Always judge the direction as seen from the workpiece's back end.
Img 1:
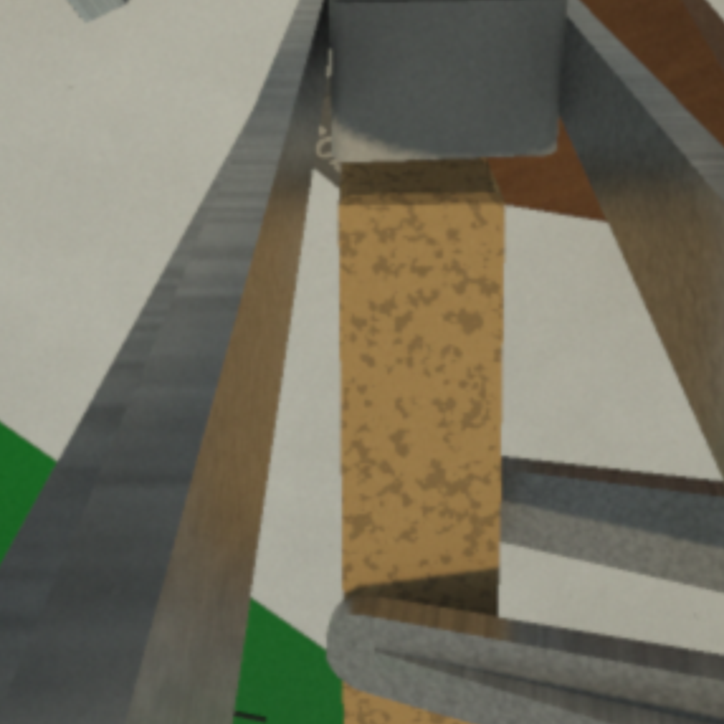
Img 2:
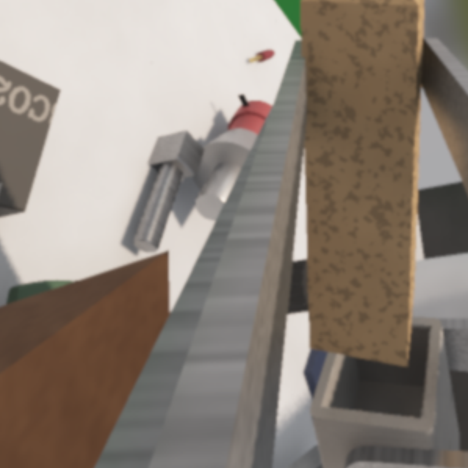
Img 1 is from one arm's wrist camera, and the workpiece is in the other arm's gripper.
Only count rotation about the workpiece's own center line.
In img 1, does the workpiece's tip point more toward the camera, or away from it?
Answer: toward
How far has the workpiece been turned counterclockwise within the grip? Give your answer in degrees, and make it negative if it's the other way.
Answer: -13.8
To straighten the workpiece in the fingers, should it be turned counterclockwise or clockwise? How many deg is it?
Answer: counterclockwise, 13.8°
